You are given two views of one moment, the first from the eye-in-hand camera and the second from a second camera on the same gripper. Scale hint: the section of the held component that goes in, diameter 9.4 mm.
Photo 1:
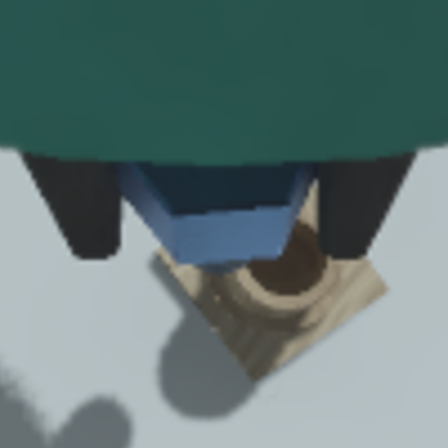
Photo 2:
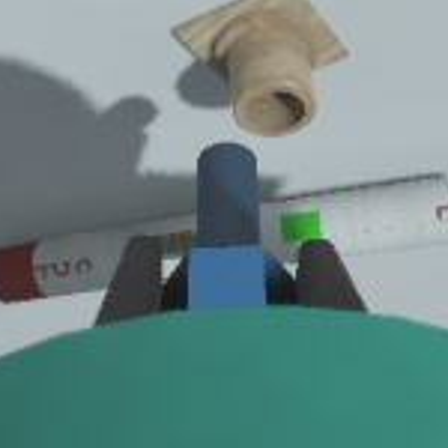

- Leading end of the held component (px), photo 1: (219, 236)
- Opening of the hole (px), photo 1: (286, 257)
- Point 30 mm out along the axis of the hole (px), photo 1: (316, 228)
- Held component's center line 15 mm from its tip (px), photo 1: (219, 203)
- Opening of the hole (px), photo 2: (275, 112)
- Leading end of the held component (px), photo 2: (227, 163)
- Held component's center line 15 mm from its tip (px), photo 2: (228, 236)
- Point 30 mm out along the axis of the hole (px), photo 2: (293, 264)
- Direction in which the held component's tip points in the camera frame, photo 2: [0.01, -0.82, 0.57]
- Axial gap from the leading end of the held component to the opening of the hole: 11.7 mm
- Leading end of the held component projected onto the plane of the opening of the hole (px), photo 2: (222, 107)
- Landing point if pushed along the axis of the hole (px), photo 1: (214, 246)

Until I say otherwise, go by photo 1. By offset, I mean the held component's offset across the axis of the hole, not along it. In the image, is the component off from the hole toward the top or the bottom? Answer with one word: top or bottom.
top

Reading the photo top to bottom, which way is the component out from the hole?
Toward the top

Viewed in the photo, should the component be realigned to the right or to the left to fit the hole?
Right

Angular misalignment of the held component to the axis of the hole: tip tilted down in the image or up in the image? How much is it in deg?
6.8° down

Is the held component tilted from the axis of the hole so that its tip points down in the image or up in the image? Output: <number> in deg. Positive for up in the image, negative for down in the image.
-6.8
